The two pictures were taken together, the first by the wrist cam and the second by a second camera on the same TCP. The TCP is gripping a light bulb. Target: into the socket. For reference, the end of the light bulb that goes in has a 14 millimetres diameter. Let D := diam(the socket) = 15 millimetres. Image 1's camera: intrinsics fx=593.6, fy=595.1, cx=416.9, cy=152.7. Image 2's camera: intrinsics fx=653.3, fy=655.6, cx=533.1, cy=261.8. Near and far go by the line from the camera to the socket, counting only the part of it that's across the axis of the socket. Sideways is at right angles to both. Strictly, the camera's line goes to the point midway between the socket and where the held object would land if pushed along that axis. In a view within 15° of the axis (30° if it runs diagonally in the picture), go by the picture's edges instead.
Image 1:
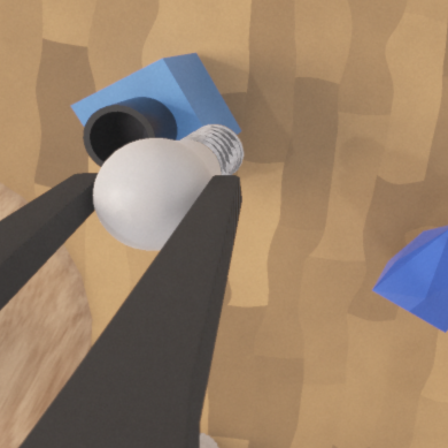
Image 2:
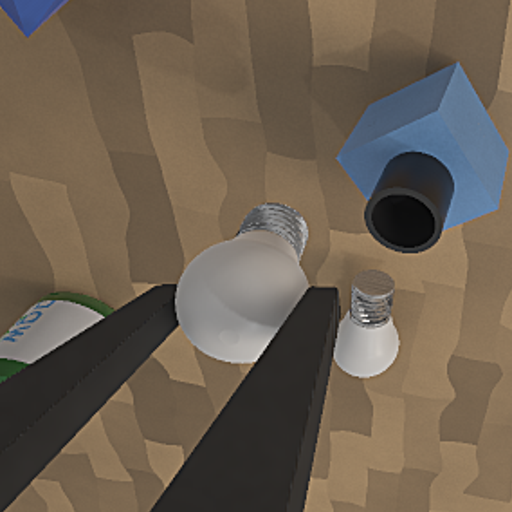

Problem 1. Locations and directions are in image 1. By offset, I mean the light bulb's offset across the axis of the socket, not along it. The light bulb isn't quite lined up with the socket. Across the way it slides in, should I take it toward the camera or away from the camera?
away
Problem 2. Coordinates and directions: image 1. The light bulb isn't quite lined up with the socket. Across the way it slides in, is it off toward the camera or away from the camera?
toward
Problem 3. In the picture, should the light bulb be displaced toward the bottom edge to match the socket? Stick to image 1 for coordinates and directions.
No
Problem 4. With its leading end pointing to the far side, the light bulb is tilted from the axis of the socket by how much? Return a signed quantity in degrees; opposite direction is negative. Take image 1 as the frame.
-13.0
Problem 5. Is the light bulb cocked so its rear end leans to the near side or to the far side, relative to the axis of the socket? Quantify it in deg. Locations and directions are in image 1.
13.0° to the far side
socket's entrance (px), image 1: (119, 139)
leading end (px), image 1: (219, 149)
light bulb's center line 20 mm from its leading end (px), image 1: (178, 178)
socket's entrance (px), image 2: (403, 221)
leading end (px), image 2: (276, 228)
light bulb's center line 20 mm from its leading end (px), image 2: (256, 275)
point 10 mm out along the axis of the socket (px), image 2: (393, 247)
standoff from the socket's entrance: 7 mm
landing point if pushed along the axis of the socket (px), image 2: (287, 212)
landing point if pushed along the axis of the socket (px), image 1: (225, 144)
